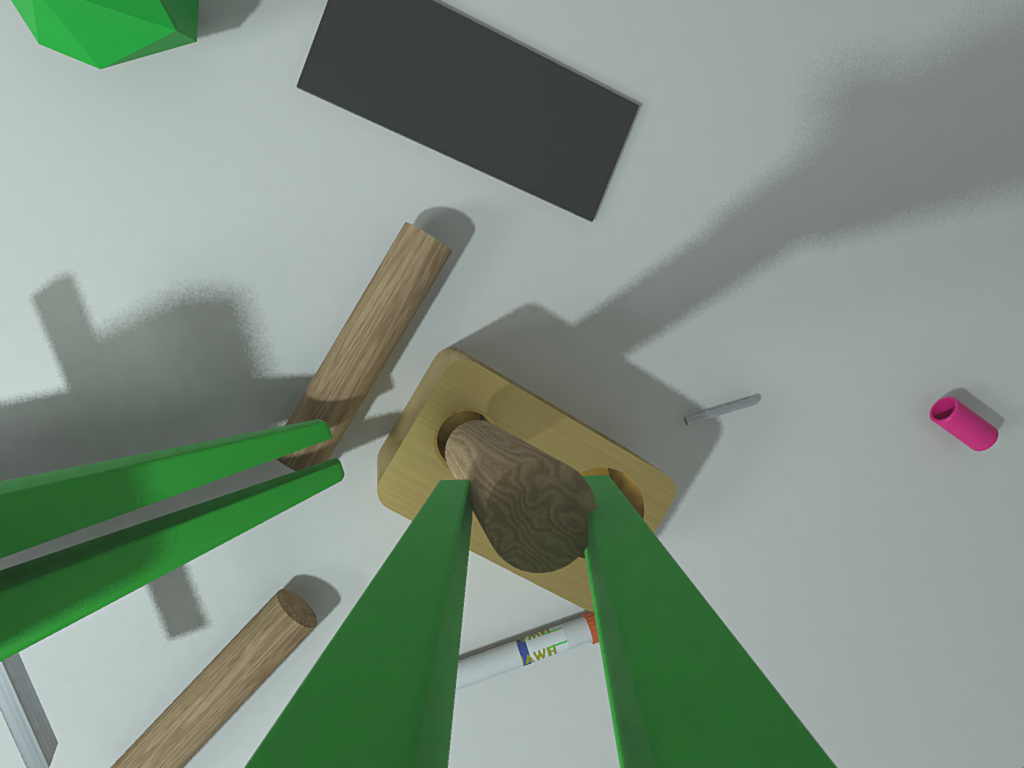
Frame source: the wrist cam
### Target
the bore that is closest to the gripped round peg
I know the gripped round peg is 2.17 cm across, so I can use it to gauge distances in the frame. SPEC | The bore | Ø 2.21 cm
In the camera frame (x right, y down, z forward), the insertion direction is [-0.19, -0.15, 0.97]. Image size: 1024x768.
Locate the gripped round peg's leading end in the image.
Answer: [477, 452]
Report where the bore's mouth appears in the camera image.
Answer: [467, 440]
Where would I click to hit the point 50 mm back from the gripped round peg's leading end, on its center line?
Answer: [498, 473]
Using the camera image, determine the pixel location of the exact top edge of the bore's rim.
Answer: [466, 411]
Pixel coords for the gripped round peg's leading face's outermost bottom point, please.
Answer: [477, 483]
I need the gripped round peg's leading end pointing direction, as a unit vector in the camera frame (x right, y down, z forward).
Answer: [-0.17, -0.02, 0.99]
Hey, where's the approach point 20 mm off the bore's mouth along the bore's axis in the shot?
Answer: [474, 454]
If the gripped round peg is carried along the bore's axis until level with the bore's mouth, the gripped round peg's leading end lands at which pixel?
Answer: [468, 437]
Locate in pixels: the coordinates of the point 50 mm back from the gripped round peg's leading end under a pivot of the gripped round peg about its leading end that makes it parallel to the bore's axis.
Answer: [503, 497]
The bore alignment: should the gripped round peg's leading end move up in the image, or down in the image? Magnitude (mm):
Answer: down, 1.4 mm
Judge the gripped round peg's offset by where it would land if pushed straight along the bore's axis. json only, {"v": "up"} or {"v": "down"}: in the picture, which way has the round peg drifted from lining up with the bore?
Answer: {"v": "up"}
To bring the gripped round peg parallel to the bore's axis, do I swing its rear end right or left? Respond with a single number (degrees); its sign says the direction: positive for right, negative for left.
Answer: 1
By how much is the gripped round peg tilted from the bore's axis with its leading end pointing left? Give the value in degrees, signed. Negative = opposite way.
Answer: -1
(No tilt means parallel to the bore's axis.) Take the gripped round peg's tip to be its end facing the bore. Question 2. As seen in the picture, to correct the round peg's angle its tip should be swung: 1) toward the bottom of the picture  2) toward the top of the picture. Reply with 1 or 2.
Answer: 2
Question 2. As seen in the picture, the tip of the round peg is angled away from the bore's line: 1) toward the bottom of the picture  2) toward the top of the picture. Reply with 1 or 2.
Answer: 1
